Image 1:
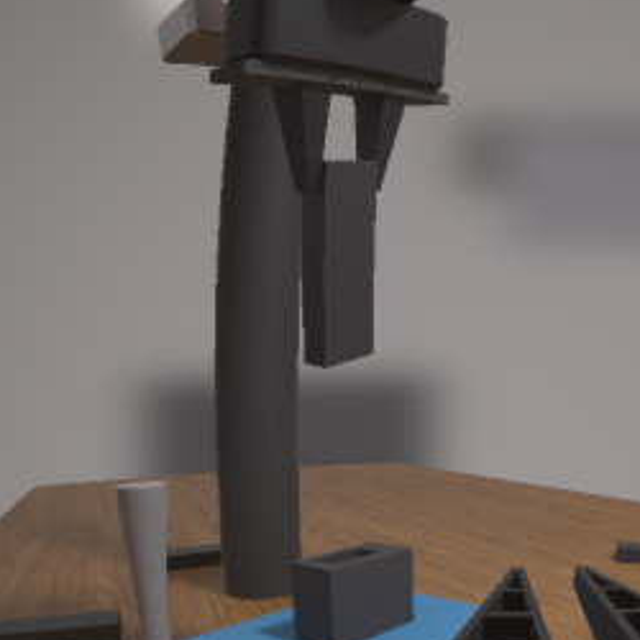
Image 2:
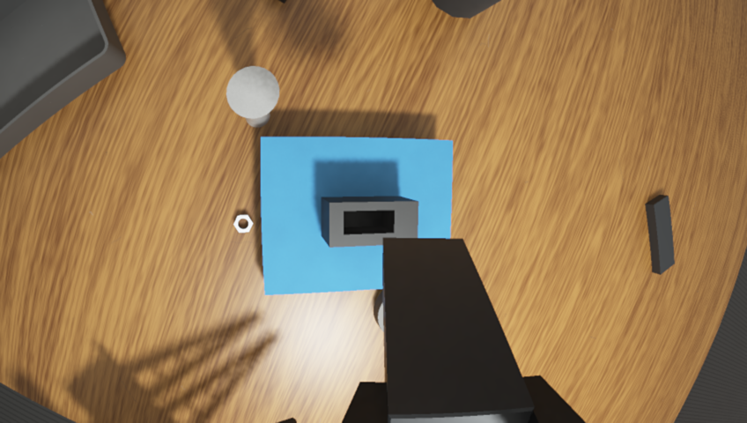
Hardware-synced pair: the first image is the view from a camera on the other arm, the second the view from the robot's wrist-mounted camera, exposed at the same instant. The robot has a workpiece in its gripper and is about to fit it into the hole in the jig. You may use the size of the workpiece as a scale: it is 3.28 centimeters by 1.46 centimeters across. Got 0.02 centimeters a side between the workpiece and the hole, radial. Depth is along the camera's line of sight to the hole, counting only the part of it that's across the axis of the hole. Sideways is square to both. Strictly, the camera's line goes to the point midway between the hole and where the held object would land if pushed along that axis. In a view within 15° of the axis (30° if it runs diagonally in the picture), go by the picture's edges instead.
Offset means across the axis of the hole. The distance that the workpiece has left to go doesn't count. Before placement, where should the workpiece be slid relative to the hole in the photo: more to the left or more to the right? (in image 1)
It should be slid more to the right.

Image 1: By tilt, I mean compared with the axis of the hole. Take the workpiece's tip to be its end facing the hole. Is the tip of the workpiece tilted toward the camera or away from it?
away

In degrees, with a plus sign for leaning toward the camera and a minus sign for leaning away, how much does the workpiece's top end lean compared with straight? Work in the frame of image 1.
+20°
